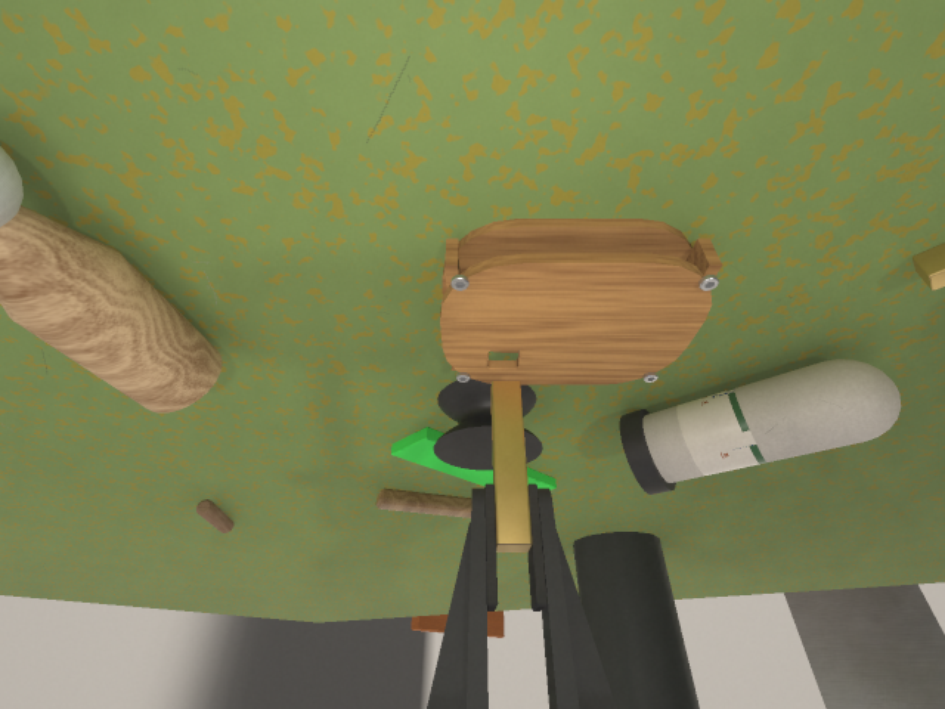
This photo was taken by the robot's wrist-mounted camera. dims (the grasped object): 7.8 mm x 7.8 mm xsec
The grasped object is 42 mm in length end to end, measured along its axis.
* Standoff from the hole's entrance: 9.2 mm
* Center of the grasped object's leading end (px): (505, 387)
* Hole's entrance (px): (503, 360)
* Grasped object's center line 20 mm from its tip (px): (508, 456)
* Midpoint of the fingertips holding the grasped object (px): (509, 490)
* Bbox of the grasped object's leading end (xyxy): [490, 380, 520, 395]
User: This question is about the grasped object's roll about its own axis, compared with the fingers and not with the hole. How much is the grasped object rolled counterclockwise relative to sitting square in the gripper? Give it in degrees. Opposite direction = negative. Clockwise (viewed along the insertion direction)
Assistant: 0.0
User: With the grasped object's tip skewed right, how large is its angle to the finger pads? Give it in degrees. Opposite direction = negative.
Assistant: 0.0
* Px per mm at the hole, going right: 3.5
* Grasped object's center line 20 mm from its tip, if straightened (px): (508, 456)
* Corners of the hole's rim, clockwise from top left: (488, 351), (520, 351), (517, 369), (488, 369)
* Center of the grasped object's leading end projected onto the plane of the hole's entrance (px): (503, 360)
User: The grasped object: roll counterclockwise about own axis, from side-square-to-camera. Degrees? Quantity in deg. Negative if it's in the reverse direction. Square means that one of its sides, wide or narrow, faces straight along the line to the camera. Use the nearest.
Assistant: -5.0
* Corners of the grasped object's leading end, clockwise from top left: (491, 380), (520, 380), (518, 395), (490, 395)
